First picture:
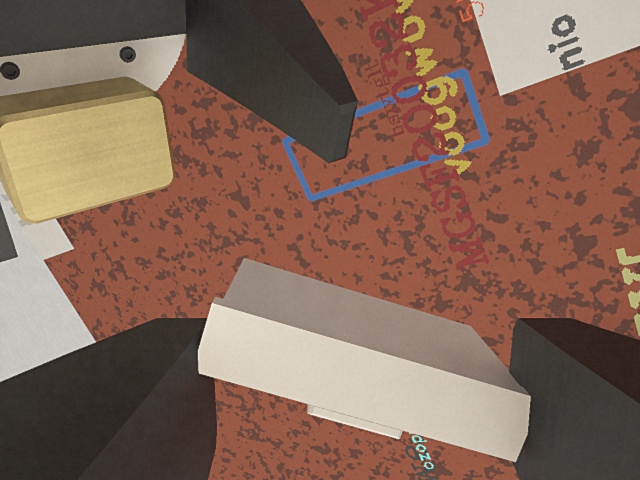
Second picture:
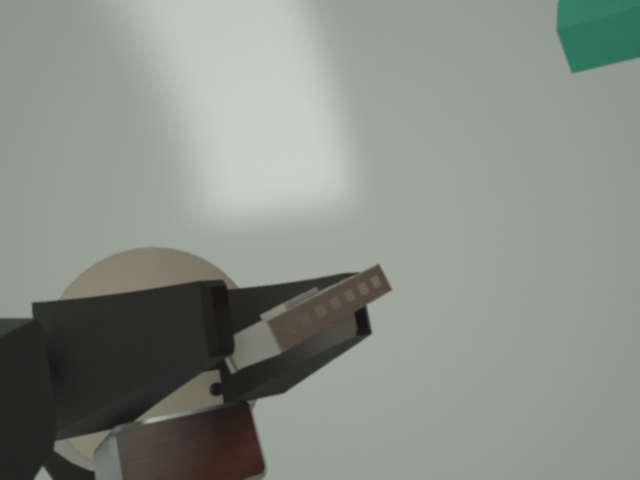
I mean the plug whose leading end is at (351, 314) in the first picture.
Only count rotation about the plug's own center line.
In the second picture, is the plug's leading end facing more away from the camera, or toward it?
toward
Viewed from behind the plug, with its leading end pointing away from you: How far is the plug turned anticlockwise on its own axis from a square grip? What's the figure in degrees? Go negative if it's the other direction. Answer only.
-18
